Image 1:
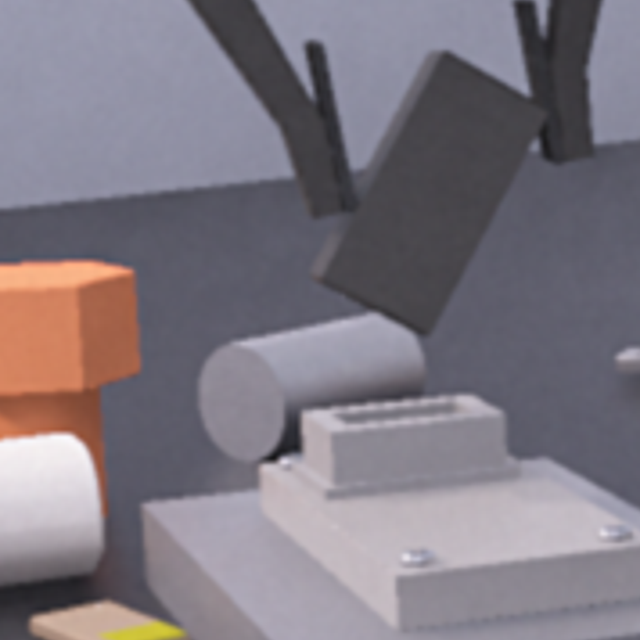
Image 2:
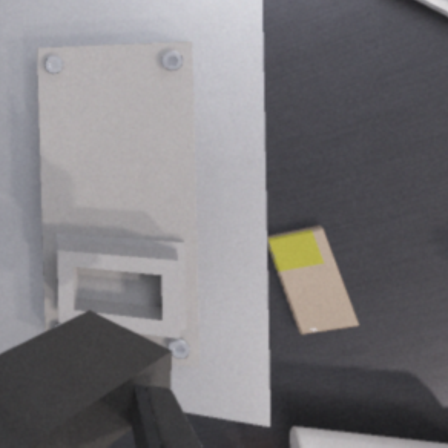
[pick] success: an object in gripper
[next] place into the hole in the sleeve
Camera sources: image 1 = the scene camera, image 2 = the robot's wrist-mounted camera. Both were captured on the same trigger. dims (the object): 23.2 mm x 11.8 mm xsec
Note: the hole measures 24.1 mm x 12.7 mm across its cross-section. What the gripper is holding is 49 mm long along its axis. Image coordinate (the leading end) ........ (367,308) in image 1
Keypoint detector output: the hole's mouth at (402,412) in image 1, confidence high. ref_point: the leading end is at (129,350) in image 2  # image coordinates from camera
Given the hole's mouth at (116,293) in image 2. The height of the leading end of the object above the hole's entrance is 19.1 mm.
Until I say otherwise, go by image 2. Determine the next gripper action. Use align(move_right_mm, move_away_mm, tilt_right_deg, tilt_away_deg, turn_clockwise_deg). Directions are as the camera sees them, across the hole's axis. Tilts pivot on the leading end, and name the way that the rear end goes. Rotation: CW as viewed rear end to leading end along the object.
align(-4.9, -5.6, 31, -6, -4)
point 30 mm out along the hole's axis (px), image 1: (395,252)
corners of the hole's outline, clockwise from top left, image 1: (330,413), (454,400), (475,412), (348,425)
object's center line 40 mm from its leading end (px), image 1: (468,119)
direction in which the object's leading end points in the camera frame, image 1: [-0.46, 0.88, -0.09]
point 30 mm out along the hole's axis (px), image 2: (108,344)
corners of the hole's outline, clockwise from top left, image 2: (72,266), (161,275), (162,320), (73,310)
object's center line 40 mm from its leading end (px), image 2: (13,420)
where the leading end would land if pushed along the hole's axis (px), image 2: (132,316)
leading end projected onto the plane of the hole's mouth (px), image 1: (372,409)
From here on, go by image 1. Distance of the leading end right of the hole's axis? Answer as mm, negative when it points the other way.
-6
